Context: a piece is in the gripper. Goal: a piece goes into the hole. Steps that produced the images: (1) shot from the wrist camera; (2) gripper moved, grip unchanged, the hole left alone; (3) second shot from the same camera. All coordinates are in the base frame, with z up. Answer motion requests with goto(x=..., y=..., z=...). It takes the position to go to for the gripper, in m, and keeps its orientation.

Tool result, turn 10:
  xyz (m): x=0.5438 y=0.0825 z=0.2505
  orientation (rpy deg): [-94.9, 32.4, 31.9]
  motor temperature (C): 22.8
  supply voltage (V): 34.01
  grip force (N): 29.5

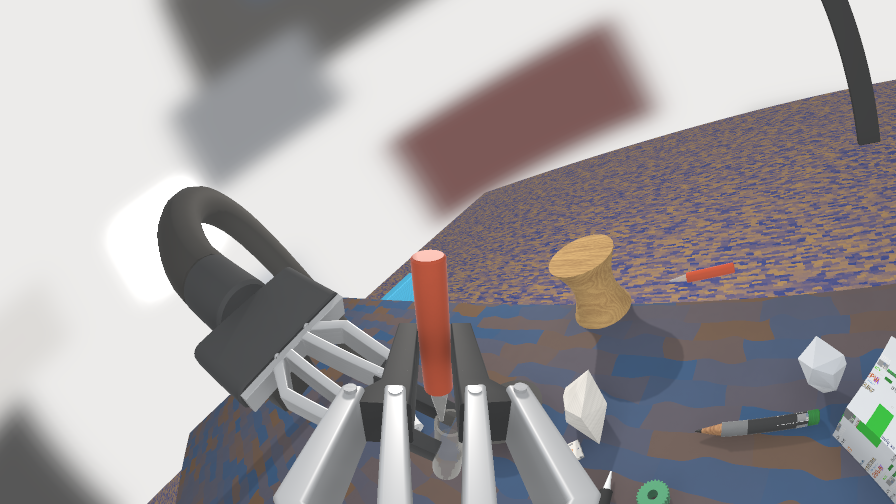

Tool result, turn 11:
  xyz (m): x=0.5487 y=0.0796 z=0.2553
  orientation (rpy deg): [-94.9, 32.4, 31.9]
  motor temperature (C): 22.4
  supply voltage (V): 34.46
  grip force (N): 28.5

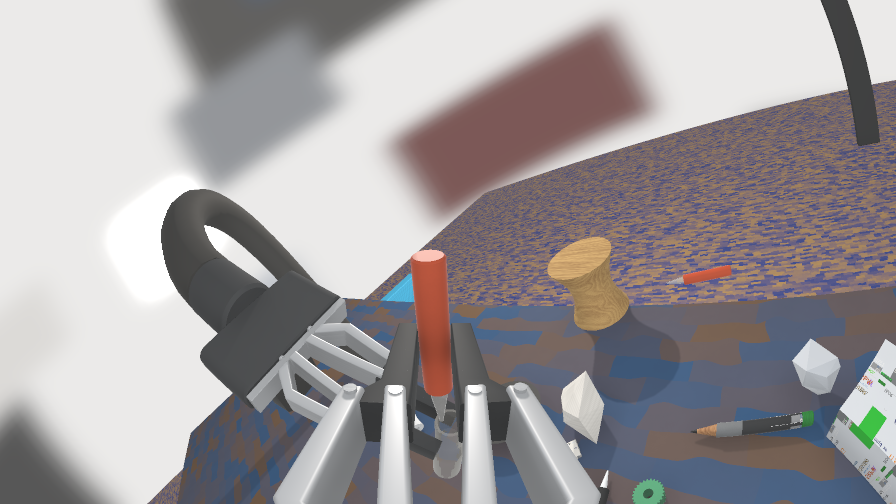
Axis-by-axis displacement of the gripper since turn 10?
x=0.0049 y=-0.0029 z=0.0048
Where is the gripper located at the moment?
x=0.5487 y=0.0796 z=0.2553
